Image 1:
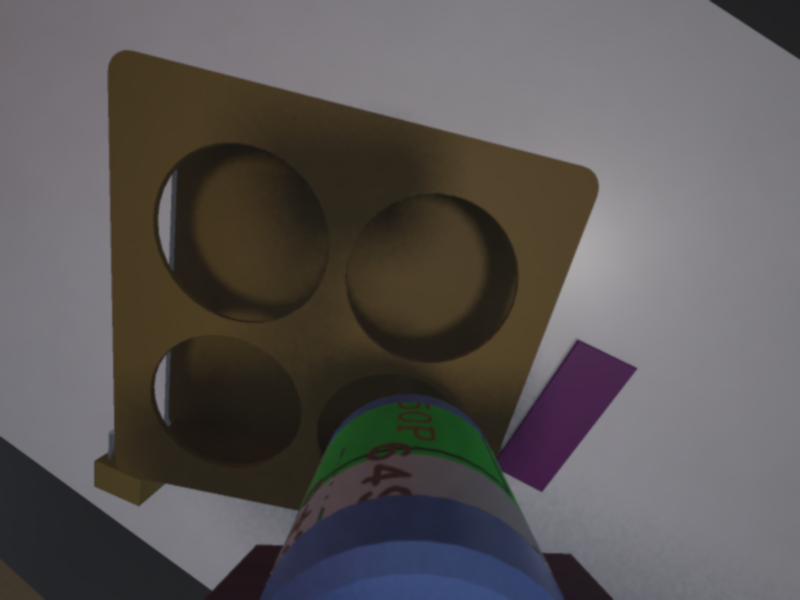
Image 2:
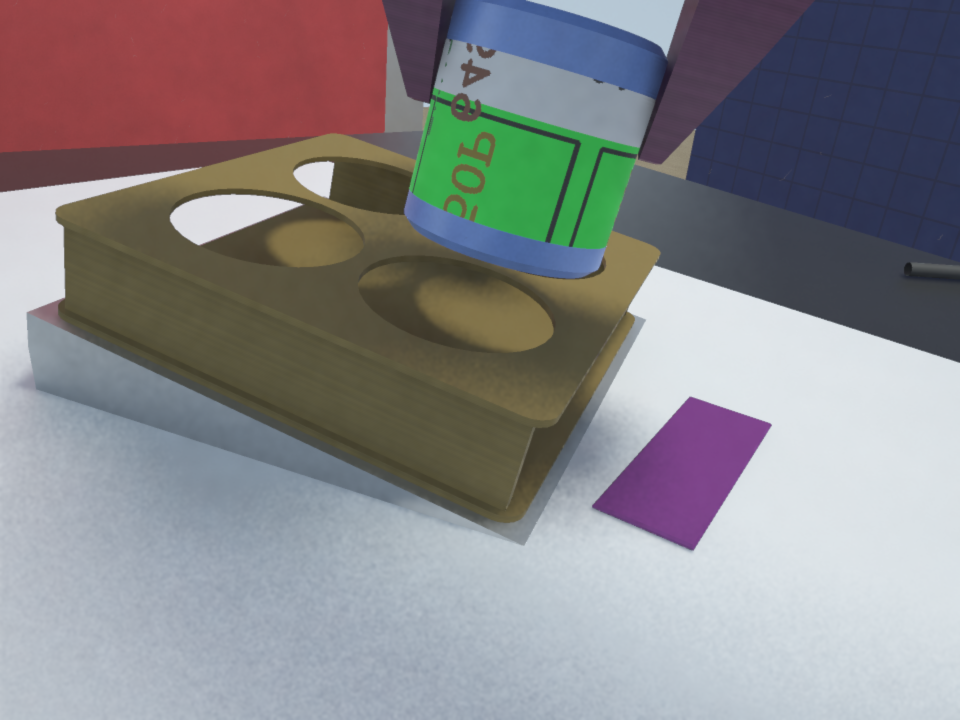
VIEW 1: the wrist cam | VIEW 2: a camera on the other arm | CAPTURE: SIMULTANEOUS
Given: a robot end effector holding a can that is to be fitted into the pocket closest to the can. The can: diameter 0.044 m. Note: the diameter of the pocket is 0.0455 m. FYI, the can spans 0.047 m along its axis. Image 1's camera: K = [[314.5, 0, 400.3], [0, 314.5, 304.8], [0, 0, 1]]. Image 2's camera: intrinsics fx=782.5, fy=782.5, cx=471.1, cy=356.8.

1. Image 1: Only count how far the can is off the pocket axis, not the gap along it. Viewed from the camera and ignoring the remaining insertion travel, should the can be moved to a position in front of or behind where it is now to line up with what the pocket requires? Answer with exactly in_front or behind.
behind
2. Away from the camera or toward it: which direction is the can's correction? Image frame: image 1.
Away from the camera.
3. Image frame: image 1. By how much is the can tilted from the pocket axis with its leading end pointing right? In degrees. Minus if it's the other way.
-0.4
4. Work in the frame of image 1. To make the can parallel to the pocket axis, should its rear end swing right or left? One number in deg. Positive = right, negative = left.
-0.4
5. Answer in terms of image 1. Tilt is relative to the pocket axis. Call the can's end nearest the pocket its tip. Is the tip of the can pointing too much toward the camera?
No
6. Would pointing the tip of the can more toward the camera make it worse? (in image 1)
No
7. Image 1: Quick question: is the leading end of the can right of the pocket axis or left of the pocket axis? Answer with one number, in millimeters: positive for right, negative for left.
5.7
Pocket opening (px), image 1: (389, 440)
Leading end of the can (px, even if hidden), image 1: (408, 472)
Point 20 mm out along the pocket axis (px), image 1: (384, 496)
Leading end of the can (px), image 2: (499, 245)
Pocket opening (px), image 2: (458, 299)
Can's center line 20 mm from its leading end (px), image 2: (526, 155)
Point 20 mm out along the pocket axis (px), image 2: (479, 217)
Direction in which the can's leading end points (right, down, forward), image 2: [-0.27, 0.91, 0.33]
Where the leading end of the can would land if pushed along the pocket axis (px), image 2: (484, 303)
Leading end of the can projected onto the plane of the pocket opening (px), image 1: (408, 435)
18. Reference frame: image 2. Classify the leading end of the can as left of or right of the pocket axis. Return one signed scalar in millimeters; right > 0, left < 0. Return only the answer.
5.9
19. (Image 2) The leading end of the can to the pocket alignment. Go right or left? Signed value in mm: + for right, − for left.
-5.9
